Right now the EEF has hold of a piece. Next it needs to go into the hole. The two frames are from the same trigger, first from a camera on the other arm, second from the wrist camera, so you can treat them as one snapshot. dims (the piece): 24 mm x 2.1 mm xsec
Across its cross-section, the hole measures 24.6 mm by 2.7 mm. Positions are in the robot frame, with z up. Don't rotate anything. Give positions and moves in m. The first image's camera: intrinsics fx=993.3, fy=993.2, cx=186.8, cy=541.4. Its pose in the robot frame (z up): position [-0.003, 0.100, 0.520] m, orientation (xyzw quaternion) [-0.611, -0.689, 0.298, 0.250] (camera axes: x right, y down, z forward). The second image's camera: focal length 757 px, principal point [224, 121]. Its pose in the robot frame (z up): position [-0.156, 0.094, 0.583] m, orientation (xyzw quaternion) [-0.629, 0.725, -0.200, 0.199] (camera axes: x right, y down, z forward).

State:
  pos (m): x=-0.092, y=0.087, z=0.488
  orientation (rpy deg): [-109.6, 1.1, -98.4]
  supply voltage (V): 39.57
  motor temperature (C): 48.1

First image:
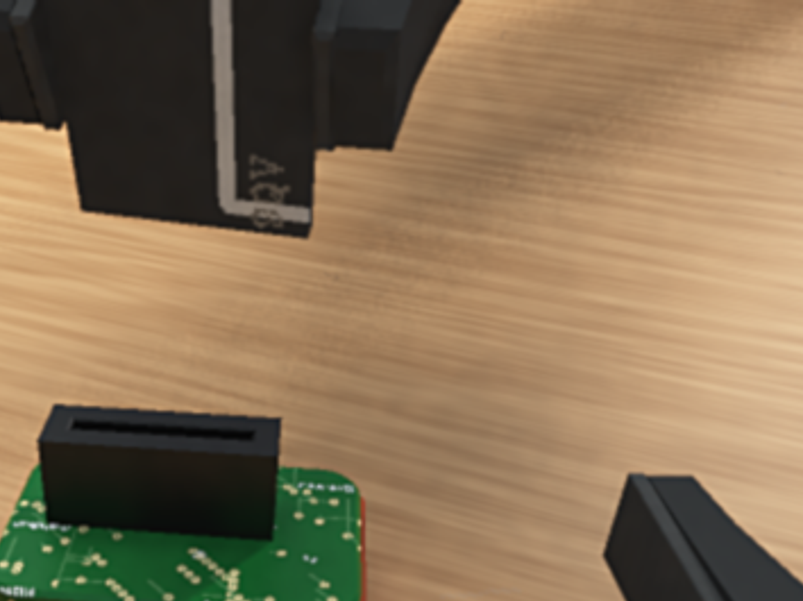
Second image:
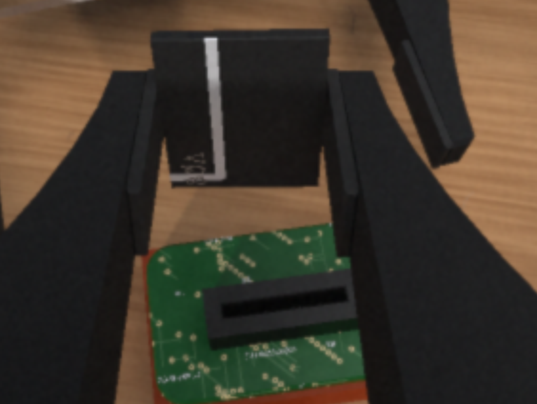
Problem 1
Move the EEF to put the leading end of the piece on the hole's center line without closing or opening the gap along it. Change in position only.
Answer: x=-0.013, y=-0.006, z=-0.001

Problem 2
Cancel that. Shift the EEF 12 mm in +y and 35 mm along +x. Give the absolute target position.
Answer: x=-0.057, y=0.099, z=0.488

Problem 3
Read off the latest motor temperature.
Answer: 48.1 C
